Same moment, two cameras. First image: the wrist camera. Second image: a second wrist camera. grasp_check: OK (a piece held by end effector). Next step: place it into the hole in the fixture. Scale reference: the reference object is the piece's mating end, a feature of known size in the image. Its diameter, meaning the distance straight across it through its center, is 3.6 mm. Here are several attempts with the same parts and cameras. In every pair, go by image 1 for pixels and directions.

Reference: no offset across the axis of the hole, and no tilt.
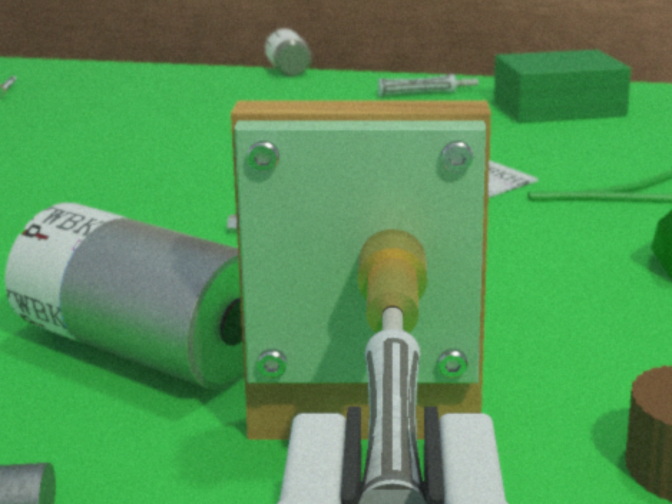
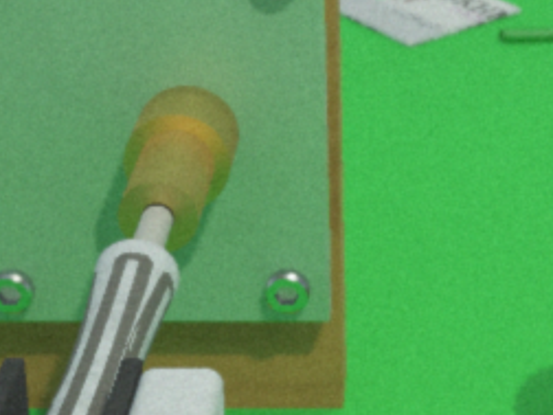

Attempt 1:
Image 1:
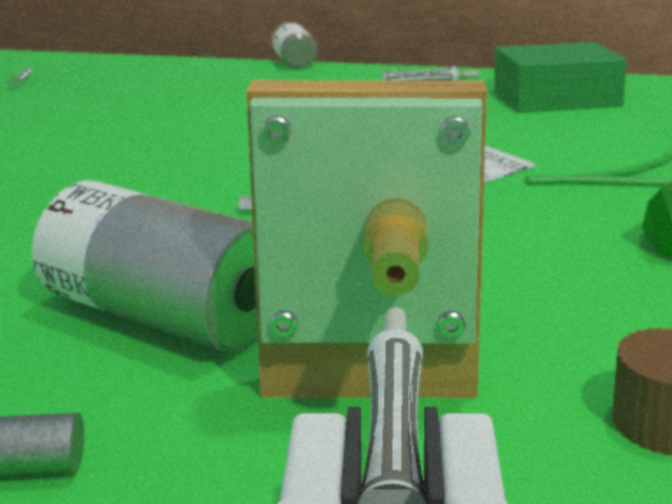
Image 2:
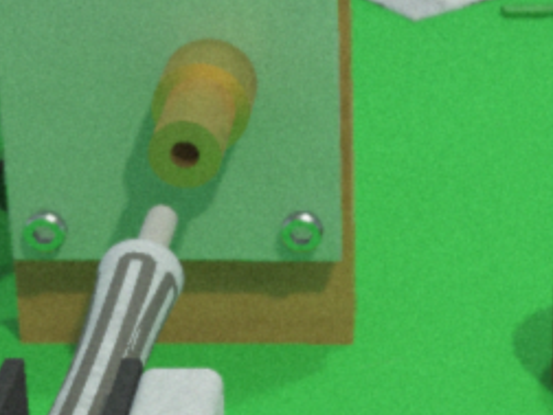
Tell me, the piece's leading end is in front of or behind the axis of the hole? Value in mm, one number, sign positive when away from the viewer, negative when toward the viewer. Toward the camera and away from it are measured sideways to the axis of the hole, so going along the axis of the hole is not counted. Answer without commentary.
0.0
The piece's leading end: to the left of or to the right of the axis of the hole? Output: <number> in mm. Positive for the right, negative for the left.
0.0
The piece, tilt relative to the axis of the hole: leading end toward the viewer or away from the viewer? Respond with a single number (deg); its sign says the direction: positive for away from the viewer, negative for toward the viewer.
0
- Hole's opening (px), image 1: (395, 274)

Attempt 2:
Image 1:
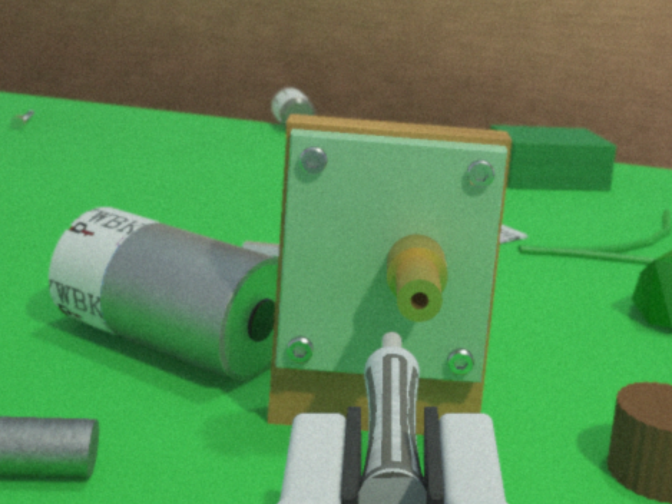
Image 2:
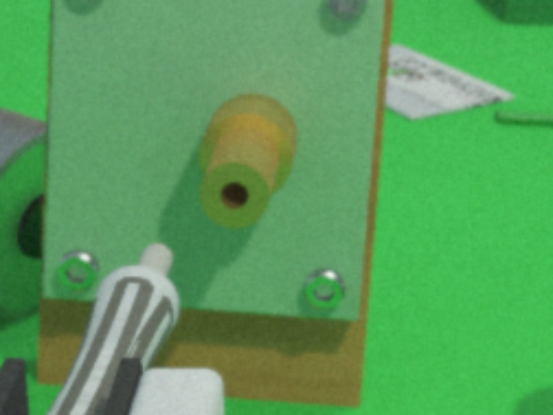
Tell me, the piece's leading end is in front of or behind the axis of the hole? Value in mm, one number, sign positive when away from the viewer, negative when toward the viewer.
-3.0
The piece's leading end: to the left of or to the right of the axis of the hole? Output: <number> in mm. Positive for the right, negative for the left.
-5.8
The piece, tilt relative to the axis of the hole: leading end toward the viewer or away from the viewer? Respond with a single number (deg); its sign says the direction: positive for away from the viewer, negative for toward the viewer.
2
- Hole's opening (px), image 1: (419, 300)

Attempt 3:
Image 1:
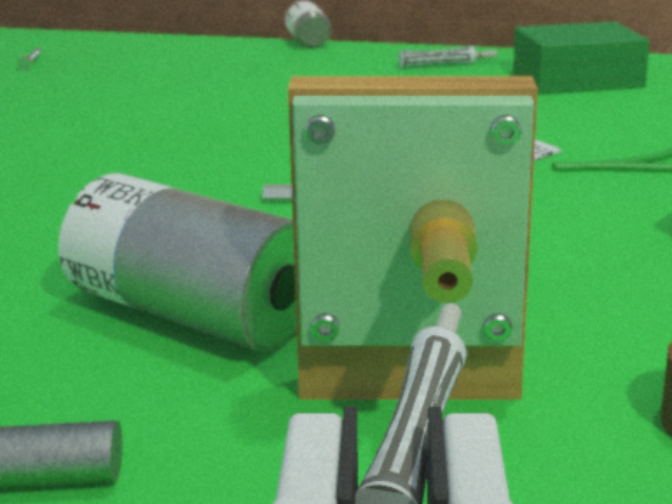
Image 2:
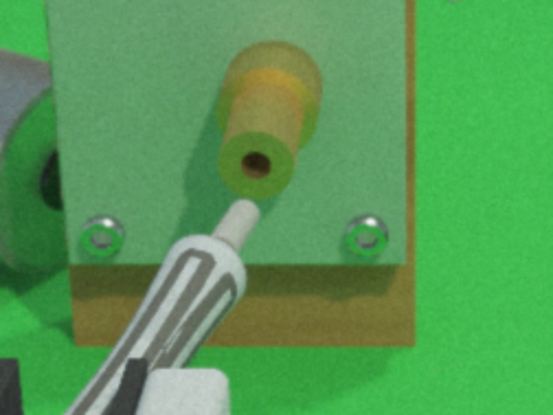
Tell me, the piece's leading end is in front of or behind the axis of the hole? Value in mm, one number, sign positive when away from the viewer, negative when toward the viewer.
0.0
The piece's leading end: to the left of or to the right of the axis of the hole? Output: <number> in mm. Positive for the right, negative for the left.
0.0
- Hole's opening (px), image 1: (447, 281)

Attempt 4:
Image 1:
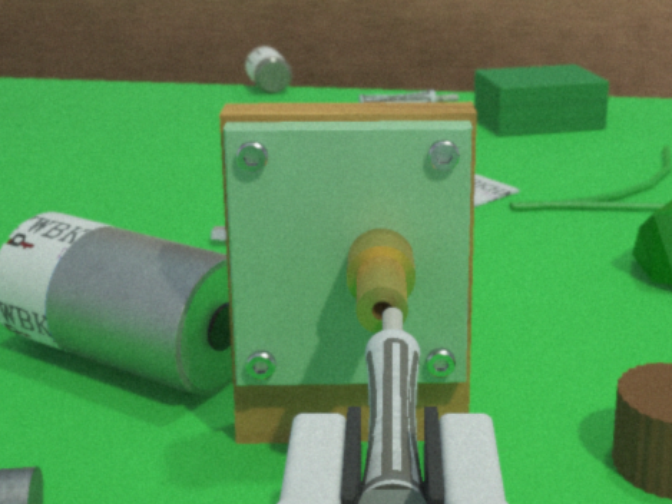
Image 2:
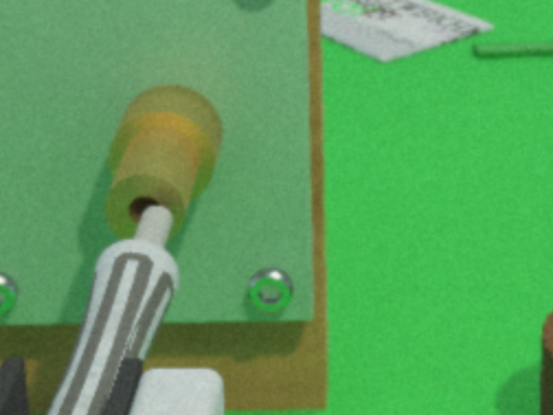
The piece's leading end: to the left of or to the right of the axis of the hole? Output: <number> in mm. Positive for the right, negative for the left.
1.8
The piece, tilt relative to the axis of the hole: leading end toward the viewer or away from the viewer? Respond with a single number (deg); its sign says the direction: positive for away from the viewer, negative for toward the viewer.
-2
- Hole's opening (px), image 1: (382, 310)

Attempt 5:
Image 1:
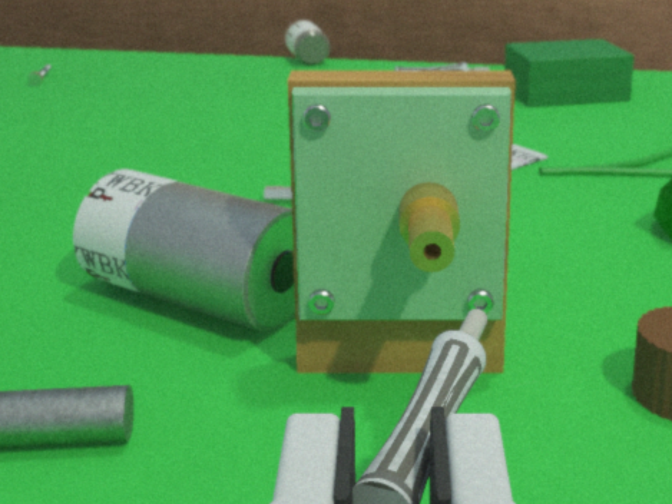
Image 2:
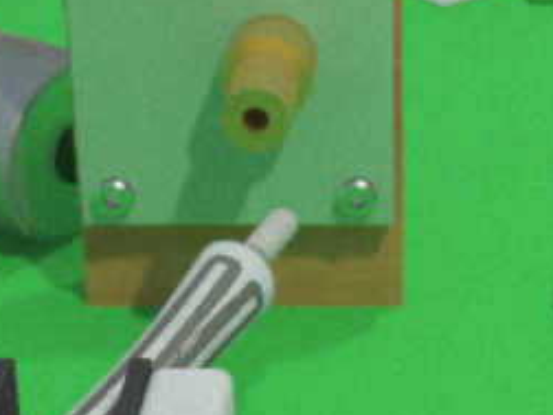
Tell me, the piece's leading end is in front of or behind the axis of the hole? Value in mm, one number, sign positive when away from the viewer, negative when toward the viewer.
-0.7
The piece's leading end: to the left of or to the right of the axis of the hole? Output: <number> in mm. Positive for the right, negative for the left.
6.8
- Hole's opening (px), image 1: (432, 251)
